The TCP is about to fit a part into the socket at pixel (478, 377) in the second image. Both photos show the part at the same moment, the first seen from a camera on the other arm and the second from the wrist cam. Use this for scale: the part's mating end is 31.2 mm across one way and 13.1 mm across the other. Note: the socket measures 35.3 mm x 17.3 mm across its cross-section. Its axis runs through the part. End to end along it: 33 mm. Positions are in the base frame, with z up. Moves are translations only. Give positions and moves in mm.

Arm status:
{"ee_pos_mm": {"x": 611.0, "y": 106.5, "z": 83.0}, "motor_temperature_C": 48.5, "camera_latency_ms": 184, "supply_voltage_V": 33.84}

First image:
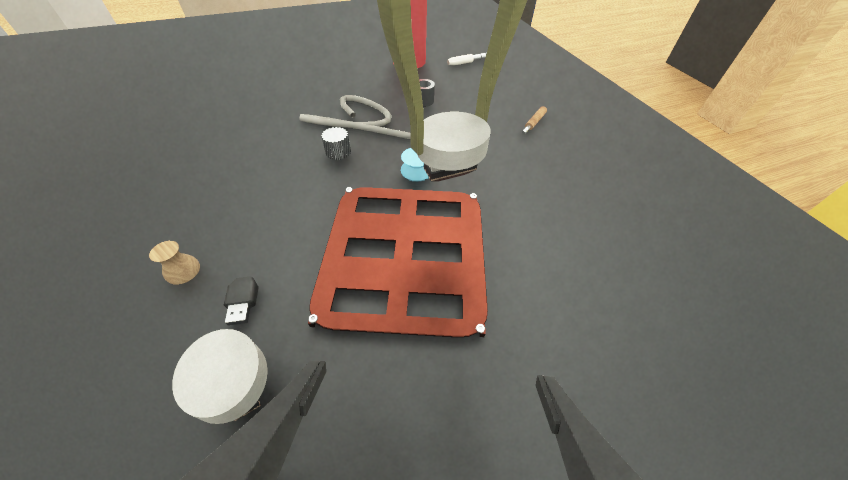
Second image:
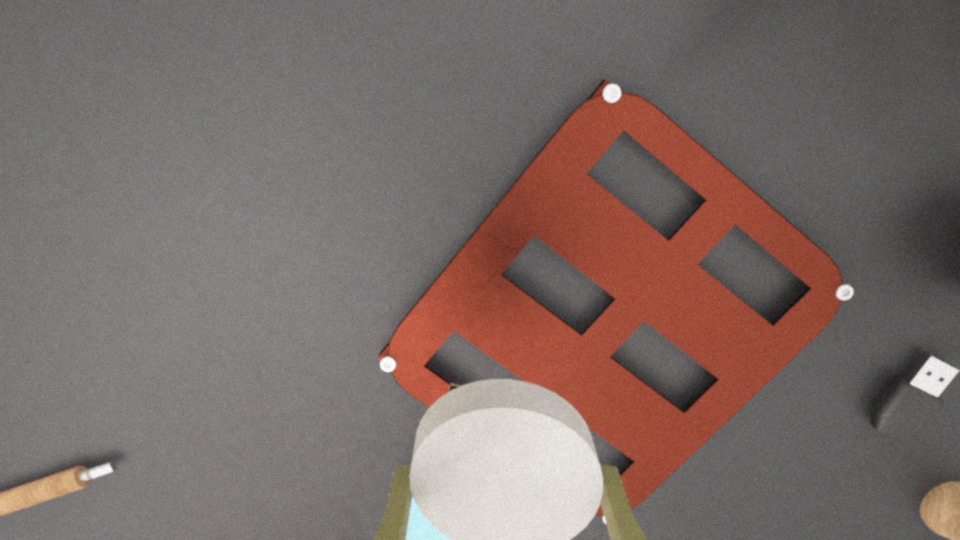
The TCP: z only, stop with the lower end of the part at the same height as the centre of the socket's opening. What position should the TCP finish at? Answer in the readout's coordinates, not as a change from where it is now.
{"x": 611.0, "y": 106.5, "z": 33.0}
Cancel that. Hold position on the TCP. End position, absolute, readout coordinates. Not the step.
{"x": 611.0, "y": 106.5, "z": 83.0}
